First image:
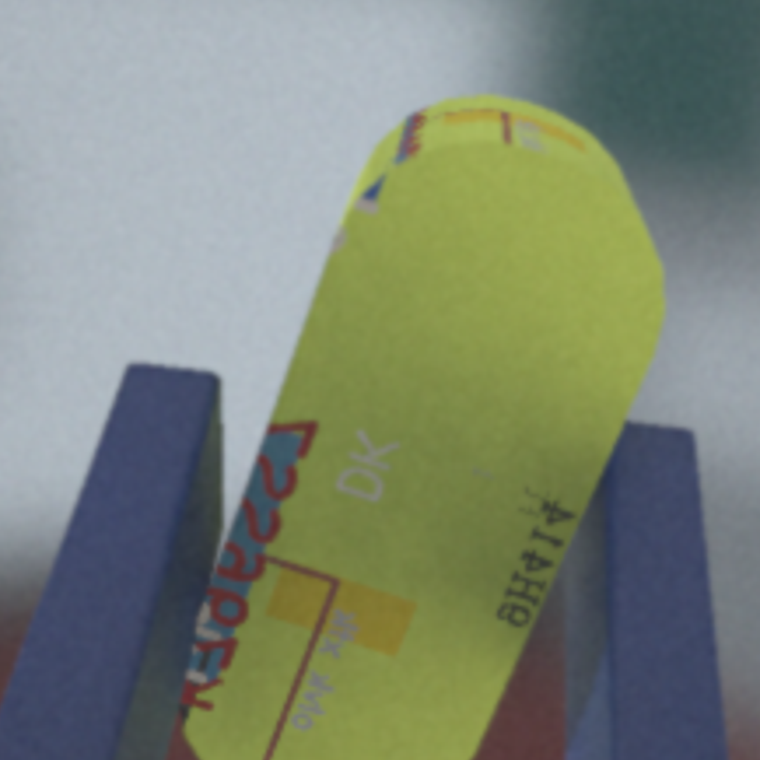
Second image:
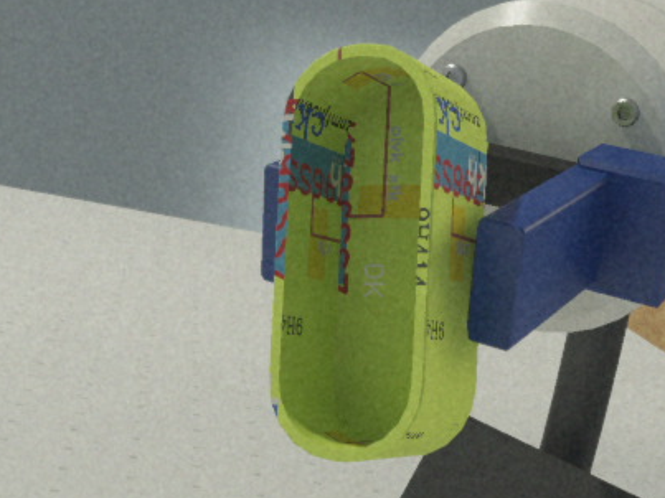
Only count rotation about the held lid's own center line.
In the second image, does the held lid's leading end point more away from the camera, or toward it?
Toward

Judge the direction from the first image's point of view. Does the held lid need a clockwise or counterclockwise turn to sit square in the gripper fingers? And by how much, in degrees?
Counterclockwise, 13 degrees

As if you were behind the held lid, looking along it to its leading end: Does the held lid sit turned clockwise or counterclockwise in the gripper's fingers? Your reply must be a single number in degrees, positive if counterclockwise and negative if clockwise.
-13

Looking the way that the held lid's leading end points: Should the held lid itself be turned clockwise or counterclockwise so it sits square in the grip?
Counterclockwise

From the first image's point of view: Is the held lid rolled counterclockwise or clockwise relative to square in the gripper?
Clockwise
